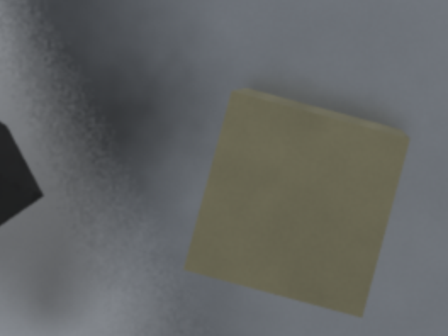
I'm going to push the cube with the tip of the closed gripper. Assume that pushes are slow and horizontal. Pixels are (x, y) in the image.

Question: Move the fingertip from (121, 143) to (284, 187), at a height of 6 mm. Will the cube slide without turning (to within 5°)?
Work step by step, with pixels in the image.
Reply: In the image, it goes mostly right.
The center of mass is at (300, 194). Projected to the push's height, it's at (302, 188).
The push's line passes through the center of mass.
Pushing right, through the center of mass, slides it with almost no turn.
Answer: Yes.
